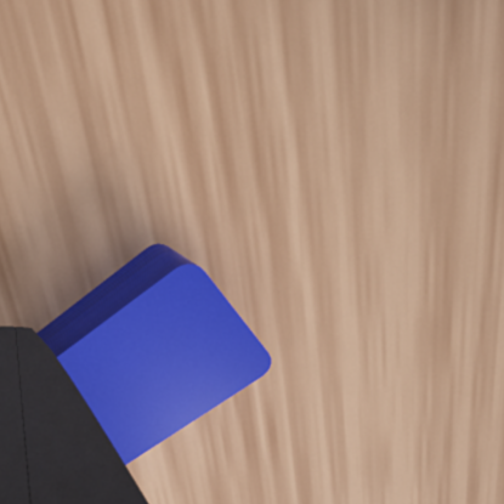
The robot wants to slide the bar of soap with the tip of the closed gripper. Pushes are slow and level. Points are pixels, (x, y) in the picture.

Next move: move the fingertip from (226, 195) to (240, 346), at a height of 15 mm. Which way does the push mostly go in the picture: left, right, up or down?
down

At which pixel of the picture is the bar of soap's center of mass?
(125, 363)

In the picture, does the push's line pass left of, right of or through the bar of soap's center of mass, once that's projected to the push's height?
Right of it

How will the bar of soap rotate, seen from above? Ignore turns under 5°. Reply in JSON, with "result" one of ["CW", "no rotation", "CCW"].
{"result": "CW"}
